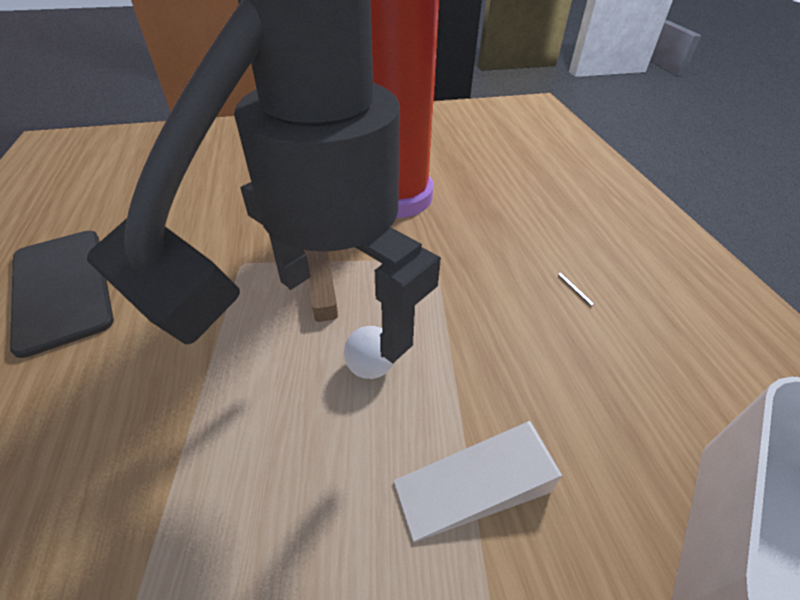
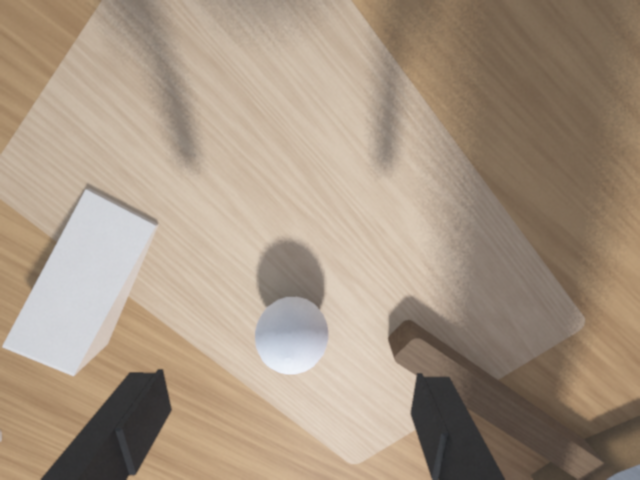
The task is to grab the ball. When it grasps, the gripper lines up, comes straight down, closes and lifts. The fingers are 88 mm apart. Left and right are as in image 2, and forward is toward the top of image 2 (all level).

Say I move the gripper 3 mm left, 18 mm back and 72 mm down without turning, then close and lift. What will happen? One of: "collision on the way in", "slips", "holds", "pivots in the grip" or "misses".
holds

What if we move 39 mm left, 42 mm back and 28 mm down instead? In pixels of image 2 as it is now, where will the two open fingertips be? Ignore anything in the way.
[134, 405] and [308, 408]

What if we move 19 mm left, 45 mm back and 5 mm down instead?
[147, 458] and [352, 461]

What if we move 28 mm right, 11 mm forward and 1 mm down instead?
[245, 363] and [496, 367]

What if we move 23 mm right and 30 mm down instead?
[252, 335] and [444, 337]

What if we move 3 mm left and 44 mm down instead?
[207, 316] and [380, 319]
